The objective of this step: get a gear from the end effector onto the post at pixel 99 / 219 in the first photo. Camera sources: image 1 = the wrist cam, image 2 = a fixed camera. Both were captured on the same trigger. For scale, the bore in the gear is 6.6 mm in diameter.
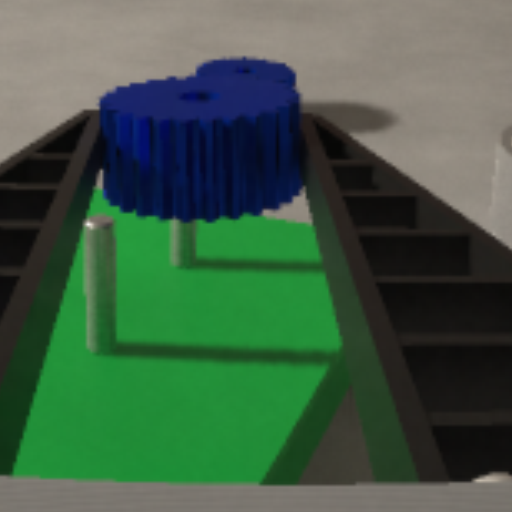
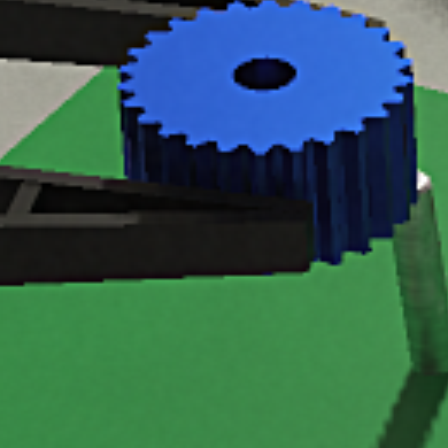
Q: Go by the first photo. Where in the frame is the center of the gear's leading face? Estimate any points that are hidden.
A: (202, 189)
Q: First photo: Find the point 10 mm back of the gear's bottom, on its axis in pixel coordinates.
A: (200, 127)
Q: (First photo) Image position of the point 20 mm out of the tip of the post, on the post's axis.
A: (98, 104)
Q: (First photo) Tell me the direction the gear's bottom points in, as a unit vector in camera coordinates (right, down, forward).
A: [0.03, 0.98, 0.22]
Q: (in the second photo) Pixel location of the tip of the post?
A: (406, 181)
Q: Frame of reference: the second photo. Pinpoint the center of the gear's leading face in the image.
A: (272, 194)
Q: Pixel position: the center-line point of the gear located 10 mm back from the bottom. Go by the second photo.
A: (267, 113)
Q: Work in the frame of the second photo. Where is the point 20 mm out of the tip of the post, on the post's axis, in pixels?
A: (382, 25)
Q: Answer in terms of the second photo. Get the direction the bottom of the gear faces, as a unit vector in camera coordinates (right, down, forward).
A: [0.11, 0.89, 0.43]
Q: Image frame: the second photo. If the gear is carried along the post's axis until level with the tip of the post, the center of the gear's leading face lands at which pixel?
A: (285, 269)
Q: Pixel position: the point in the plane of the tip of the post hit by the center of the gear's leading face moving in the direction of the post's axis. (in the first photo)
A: (201, 246)
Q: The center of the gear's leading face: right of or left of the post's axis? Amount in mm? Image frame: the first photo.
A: 16 mm right
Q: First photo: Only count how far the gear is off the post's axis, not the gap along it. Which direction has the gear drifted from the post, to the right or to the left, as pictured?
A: It has drifted to the right.
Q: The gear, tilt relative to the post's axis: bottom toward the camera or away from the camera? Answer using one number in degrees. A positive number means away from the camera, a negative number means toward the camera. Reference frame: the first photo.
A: -4
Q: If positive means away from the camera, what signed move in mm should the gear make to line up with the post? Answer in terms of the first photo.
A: +10 mm
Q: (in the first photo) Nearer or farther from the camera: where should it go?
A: farther
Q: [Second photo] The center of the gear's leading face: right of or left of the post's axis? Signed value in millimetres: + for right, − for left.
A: -14
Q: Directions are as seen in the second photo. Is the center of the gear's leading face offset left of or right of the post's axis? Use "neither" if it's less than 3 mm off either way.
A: left
